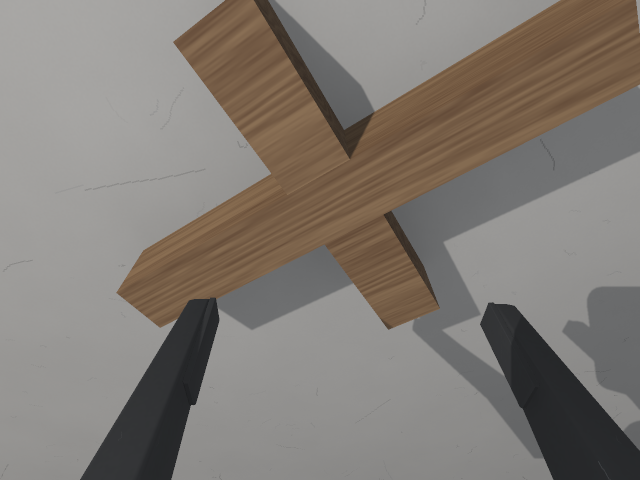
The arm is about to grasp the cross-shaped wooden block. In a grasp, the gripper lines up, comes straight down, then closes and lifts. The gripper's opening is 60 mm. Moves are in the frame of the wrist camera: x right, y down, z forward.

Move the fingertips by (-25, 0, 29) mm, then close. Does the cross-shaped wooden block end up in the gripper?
No.

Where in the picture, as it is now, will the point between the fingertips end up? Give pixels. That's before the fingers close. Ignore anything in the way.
(262, 291)

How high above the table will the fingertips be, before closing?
34 mm
